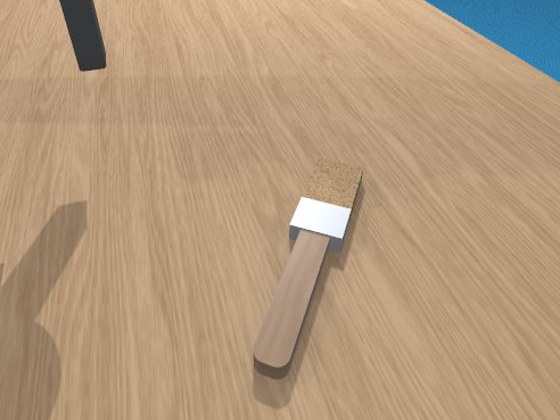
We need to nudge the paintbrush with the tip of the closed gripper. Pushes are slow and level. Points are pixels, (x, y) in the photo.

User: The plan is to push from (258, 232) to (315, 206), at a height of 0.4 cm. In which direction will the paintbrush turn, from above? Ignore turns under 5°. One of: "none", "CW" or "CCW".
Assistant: CW
